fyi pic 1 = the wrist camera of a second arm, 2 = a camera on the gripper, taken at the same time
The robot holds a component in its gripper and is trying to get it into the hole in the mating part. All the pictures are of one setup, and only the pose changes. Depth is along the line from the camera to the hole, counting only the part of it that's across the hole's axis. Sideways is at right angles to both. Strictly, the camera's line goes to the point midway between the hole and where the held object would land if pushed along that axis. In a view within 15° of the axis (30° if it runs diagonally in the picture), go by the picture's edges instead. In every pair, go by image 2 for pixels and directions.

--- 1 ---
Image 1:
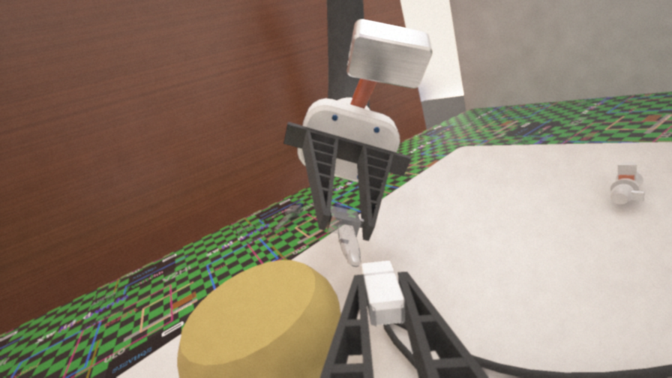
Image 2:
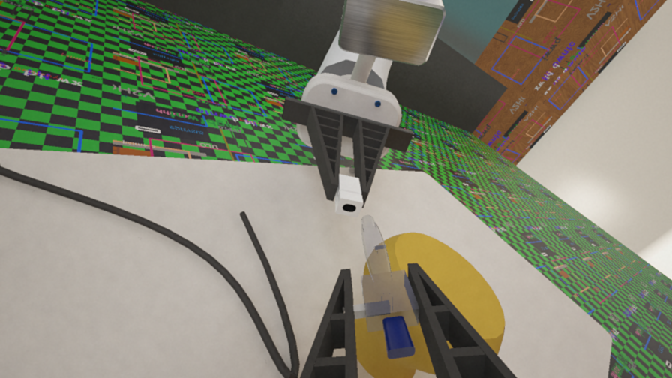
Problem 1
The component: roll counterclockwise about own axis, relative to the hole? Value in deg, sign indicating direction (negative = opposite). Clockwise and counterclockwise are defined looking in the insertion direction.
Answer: 21
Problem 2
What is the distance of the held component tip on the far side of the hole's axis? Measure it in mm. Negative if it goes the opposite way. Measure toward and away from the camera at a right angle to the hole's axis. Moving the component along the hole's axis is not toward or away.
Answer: 2
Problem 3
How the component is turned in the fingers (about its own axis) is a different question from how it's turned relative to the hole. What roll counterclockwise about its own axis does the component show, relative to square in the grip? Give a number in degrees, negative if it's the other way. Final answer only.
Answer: 0
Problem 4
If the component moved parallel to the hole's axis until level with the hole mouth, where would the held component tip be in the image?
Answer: (365, 209)
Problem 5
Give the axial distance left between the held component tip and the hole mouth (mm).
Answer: 6 mm

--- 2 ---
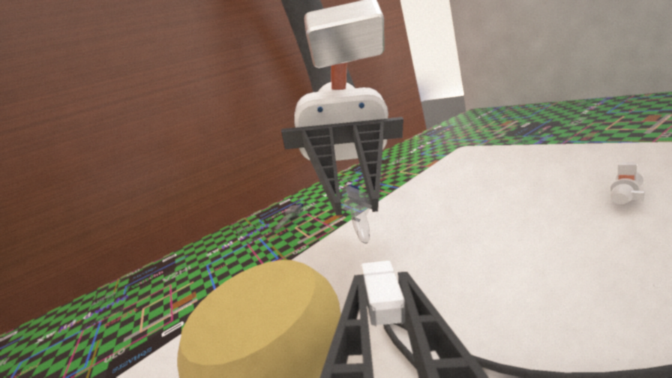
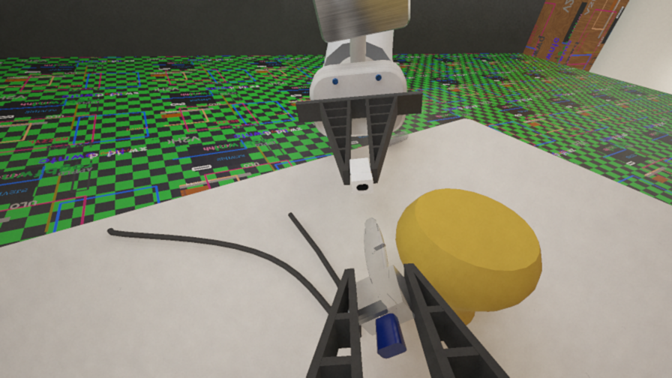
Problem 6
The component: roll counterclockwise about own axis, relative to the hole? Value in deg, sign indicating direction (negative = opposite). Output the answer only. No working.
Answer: 29
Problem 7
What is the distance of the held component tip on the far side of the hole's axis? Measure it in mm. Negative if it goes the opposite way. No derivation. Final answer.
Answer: 0
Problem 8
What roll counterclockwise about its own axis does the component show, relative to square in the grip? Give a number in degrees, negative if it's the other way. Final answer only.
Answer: 29
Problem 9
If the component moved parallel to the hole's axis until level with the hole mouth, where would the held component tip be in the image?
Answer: (364, 187)
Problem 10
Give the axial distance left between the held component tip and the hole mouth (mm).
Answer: 26 mm

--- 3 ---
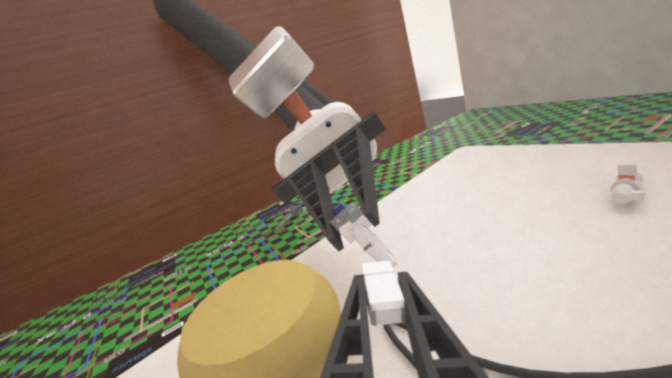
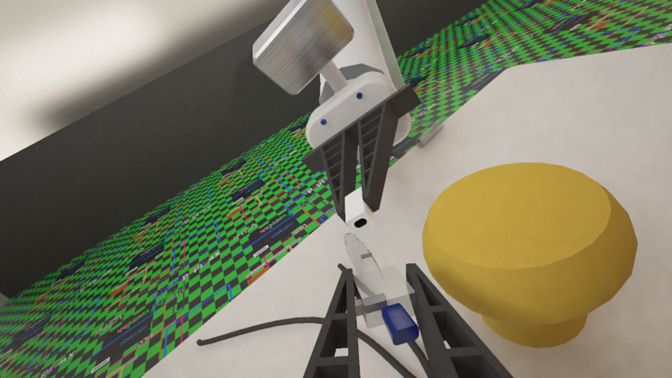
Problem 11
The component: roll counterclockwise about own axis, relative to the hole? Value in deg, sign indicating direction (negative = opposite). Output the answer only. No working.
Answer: -31
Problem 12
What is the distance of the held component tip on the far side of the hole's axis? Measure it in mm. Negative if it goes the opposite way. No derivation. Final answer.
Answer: 4
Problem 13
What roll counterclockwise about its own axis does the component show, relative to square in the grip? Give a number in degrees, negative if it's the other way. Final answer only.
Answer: 1
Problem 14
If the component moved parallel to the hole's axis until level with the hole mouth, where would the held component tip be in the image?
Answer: (348, 230)
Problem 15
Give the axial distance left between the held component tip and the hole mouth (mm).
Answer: 3 mm

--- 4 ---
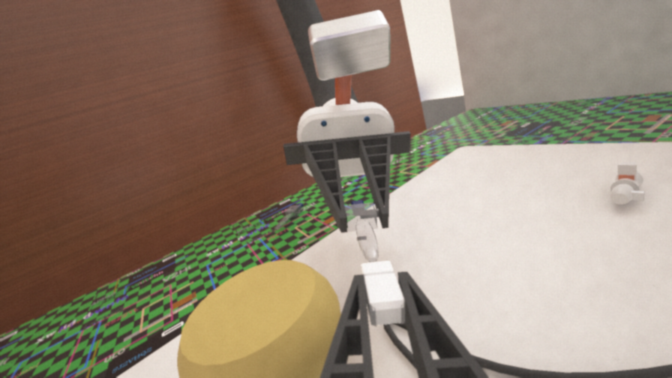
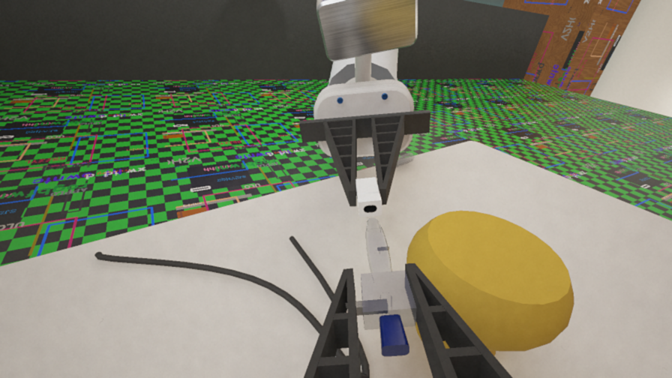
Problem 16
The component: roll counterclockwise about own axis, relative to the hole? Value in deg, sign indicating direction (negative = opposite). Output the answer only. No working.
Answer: 0
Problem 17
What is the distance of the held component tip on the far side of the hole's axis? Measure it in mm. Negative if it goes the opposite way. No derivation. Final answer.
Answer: 0
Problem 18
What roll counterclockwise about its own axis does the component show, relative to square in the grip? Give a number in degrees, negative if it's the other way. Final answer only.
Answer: 0
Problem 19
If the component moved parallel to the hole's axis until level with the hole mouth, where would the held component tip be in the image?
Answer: (370, 208)
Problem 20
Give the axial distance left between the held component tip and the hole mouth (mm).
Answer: 9 mm

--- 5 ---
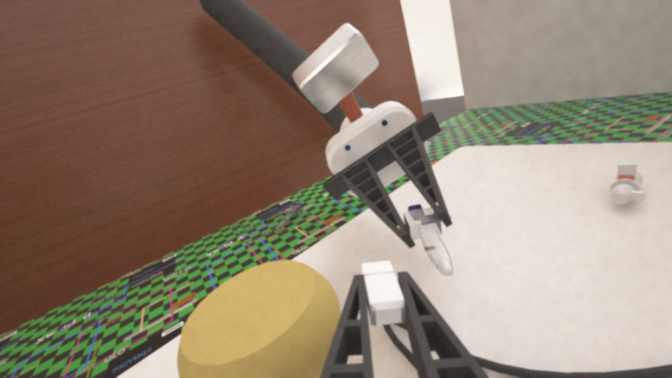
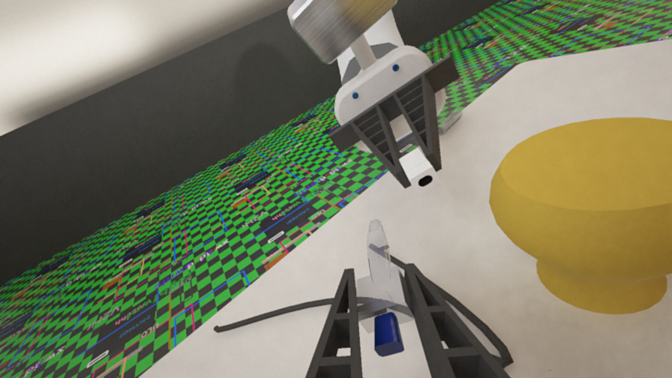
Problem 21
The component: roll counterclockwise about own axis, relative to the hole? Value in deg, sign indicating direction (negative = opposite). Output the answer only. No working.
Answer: -7
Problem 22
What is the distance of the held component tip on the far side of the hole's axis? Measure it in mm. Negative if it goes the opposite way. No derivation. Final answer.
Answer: 10
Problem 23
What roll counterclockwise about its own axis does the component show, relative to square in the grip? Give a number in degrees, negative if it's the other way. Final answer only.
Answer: 22
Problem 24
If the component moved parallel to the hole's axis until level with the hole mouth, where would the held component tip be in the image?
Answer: (374, 220)
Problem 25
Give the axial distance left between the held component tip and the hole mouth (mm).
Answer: 1 mm
